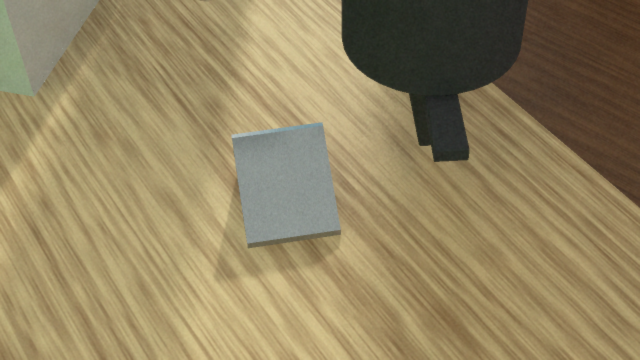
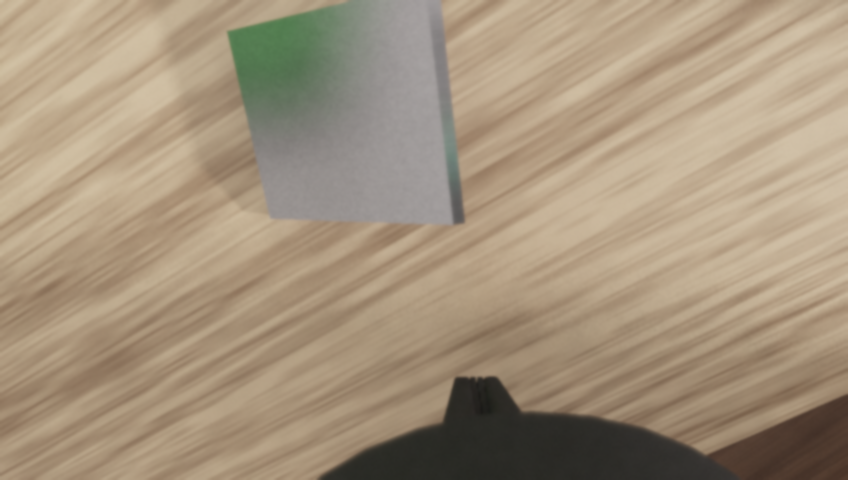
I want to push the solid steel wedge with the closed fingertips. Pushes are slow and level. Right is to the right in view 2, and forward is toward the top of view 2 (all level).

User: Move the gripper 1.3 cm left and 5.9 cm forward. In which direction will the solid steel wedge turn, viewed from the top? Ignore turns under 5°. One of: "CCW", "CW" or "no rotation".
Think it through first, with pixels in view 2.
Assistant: The push goes from (476, 384) to (416, 111).
In view 2, it goes mostly up.
The center of mass is at (370, 115).
The push's line passes right of the center of mass.
Pushing up, right of the center of mass, turns it counterclockwise.
Answer: CCW

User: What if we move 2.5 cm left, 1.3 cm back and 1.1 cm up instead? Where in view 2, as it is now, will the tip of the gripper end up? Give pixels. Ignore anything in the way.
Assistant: (359, 466)

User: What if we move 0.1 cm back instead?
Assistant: (475, 388)

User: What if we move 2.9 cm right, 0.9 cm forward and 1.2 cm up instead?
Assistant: (635, 380)
